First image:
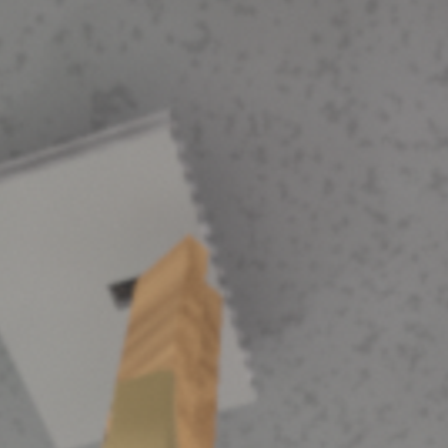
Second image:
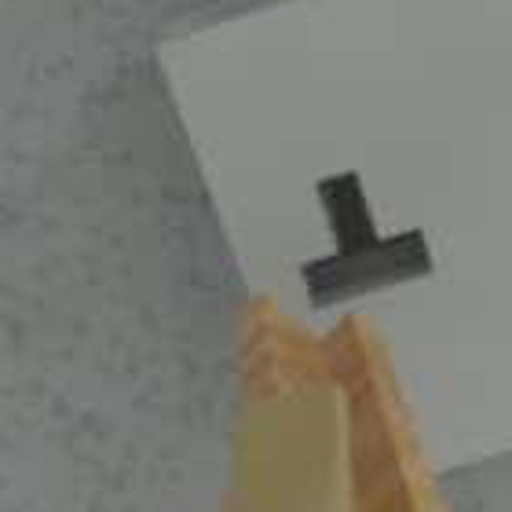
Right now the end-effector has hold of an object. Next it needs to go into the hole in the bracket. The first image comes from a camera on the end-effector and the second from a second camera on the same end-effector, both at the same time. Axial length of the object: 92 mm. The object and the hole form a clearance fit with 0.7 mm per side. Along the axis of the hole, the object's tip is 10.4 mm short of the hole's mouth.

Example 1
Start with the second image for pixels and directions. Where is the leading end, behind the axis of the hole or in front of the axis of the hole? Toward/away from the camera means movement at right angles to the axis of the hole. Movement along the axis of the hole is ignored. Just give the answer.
Behind

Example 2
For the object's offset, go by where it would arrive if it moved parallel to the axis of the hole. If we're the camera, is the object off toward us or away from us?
away from us

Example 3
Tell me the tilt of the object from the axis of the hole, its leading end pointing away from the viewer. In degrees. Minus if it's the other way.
6

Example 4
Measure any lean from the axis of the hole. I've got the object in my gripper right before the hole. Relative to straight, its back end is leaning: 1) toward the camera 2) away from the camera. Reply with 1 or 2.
1

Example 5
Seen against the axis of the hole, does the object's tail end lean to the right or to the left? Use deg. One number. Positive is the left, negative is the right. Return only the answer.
-4

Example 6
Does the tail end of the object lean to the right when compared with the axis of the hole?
Yes

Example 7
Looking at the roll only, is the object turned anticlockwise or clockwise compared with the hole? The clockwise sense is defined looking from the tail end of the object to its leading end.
Anticlockwise

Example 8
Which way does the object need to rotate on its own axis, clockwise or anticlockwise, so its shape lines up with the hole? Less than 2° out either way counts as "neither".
Clockwise
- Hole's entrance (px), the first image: (154, 307)
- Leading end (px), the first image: (189, 278)
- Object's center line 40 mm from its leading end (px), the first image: (179, 369)
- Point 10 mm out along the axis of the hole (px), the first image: (153, 323)
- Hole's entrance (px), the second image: (354, 234)
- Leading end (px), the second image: (294, 340)
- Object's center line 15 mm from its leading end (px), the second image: (300, 371)
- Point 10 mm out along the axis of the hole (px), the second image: (357, 256)
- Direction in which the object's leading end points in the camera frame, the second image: [-0.08, -0.36, 0.93]
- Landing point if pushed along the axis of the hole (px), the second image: (294, 315)
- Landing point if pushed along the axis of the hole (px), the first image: (190, 262)
